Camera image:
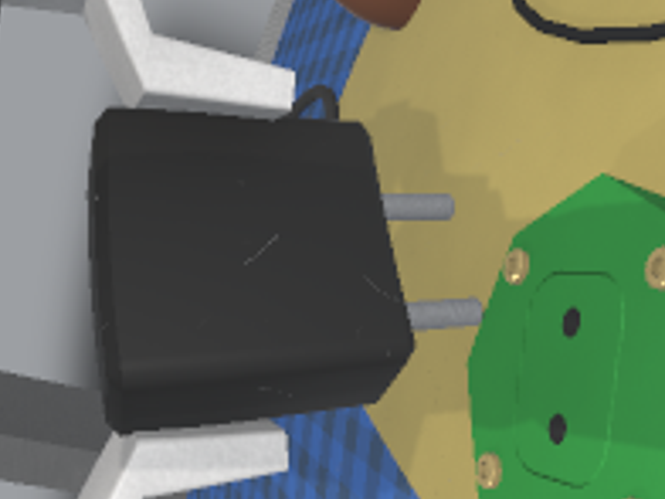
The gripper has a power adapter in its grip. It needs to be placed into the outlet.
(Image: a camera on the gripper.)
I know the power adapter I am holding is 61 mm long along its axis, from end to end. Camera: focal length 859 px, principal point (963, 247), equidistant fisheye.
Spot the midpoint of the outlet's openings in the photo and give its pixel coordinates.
(563, 375)
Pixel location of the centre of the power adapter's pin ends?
(463, 258)
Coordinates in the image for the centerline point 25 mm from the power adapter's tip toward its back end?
(323, 262)
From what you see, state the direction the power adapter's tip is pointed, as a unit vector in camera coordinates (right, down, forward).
[0.48, -0.02, 0.88]
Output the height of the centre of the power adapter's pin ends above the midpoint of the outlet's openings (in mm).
23.8
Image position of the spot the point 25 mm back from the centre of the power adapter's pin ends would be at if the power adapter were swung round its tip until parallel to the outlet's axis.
(327, 220)
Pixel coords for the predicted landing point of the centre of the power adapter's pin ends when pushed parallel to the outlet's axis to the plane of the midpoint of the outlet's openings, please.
(574, 287)
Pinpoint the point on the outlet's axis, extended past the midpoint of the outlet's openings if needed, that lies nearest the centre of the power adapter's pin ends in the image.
(449, 356)
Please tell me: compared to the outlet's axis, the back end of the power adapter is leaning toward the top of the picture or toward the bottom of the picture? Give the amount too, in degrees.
14 deg down
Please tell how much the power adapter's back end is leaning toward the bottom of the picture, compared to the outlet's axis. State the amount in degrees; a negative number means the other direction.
14
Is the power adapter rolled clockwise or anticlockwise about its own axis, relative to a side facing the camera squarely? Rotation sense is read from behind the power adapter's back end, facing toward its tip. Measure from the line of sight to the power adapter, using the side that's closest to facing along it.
Anticlockwise
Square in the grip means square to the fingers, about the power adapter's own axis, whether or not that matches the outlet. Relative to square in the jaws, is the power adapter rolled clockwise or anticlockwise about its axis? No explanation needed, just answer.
Anticlockwise
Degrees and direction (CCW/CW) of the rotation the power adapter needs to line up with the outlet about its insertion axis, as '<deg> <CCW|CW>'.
29 CW
